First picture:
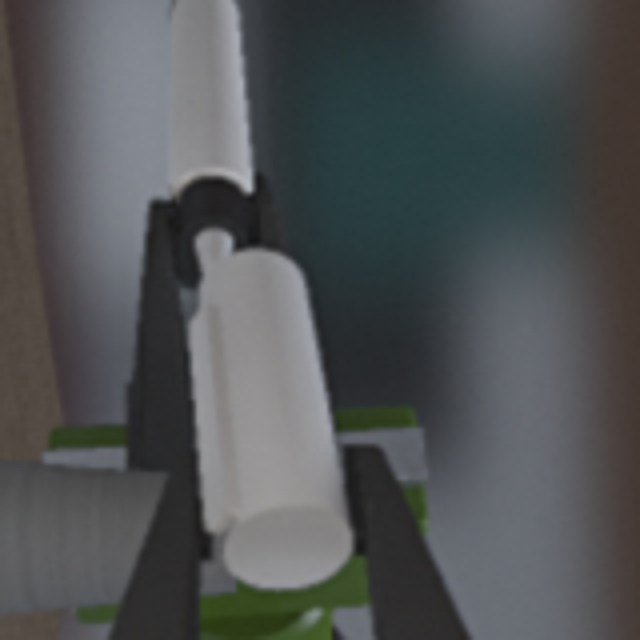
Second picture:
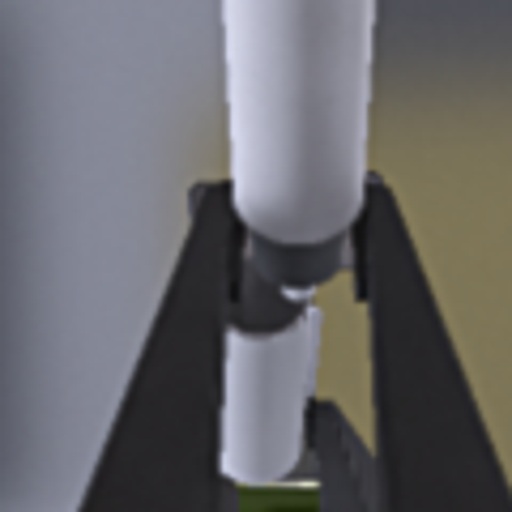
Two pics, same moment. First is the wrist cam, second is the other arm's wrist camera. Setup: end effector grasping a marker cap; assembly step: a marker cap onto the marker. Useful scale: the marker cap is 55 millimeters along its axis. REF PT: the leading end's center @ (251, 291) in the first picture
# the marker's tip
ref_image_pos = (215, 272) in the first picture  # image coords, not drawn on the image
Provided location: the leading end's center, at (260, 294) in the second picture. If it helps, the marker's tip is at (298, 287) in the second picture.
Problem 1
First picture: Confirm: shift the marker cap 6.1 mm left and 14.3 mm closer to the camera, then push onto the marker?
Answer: No. That move goes the wrong way. Tilt the marker cap's back end 2° left, pivoting on its leading end. Shift the marker cap 6.1 mm left and 14.3 mm farther from the camera. Then guide it straight on.
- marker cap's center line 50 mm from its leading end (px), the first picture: (284, 521)
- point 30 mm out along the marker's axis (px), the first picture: (220, 383)
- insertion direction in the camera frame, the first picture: [-0.07, -0.60, 0.80]
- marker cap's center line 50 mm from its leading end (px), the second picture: (256, 433)
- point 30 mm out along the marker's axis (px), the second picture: (298, 389)
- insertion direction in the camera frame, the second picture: [0.00, -0.74, -0.68]
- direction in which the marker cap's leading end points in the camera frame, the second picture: [0.04, -0.73, -0.68]
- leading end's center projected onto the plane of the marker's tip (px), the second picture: (257, 207)
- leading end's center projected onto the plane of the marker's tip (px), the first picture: (245, 207)
